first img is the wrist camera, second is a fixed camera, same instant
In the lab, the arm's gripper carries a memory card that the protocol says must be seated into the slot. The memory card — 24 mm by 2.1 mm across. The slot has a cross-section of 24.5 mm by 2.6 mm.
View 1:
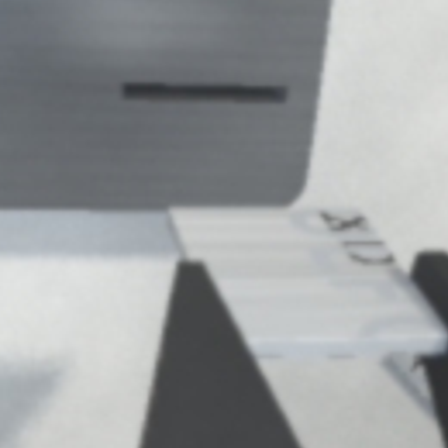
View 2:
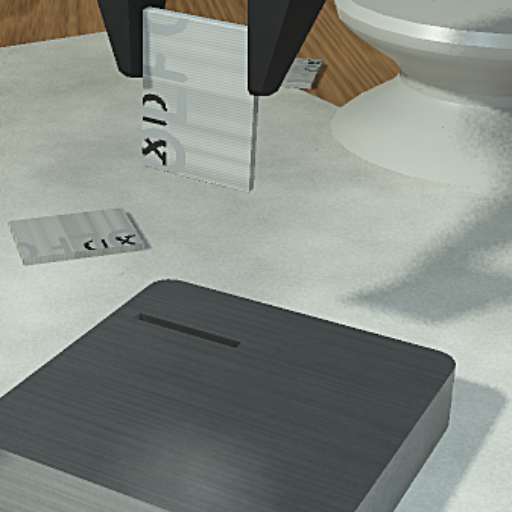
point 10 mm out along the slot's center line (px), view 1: [223, 118]

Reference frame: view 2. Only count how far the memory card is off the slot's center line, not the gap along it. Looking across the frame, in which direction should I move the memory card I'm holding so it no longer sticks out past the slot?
To the left.

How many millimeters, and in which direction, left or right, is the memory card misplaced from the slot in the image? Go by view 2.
2.0 mm, right
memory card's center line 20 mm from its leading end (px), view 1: [307, 292]
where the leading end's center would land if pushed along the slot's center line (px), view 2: [196, 321]
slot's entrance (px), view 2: [186, 330]

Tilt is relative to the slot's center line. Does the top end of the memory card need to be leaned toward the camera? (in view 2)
No

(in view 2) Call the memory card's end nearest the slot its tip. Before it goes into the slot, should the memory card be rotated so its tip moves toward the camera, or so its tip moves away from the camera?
It should be rotated so its tip moves toward the camera.
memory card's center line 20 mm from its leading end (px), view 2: [199, 80]

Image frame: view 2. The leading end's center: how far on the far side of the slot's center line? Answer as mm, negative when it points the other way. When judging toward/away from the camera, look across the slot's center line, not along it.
3.5

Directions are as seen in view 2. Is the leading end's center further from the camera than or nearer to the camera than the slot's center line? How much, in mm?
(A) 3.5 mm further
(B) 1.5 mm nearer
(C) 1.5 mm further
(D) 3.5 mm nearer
A
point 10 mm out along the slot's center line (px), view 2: [186, 287]
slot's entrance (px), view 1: [206, 93]
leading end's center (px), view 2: [196, 177]
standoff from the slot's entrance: 32.6 mm
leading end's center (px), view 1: [264, 216]
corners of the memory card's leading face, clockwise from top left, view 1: [168, 207], [358, 207], [356, 223], [166, 223]
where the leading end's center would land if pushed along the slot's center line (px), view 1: [203, 119]
